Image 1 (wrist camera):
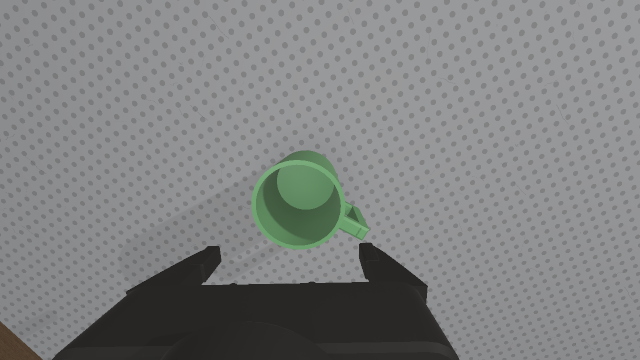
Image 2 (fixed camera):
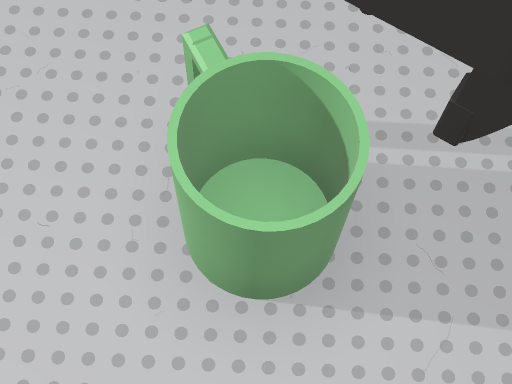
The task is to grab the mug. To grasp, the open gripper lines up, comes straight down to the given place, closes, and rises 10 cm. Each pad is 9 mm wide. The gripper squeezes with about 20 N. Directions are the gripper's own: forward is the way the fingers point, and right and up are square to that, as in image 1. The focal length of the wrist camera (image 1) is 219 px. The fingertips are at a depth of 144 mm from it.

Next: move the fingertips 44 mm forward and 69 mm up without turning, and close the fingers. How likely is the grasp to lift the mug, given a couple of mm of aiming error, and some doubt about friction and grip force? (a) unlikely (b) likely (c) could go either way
a

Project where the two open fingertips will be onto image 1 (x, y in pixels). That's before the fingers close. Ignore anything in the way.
(235, 144) and (350, 141)

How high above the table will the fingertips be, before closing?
72 mm

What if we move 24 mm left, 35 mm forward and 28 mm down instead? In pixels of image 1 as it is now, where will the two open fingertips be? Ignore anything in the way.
(214, 261) and (322, 259)

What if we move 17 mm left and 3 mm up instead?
(194, 249) and (332, 247)

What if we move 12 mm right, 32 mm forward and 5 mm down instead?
(254, 237) and (366, 234)

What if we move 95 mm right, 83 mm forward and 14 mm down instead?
(348, 220) and (436, 218)

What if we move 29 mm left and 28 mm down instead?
(183, 292) and (315, 289)

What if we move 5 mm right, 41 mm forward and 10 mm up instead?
(247, 216) and (356, 214)

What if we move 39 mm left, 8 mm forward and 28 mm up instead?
(163, 210) and (298, 207)

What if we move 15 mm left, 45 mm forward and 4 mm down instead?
(227, 229) and (332, 227)
